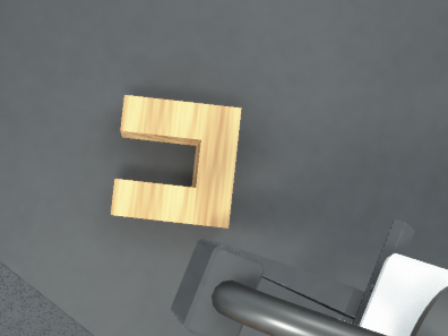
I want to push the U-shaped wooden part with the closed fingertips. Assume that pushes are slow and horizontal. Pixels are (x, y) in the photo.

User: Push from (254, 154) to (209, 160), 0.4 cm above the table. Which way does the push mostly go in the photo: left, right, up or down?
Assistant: left

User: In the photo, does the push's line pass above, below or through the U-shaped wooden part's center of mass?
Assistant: Through it

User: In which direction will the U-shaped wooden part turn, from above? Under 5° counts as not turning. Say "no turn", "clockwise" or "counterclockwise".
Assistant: no turn
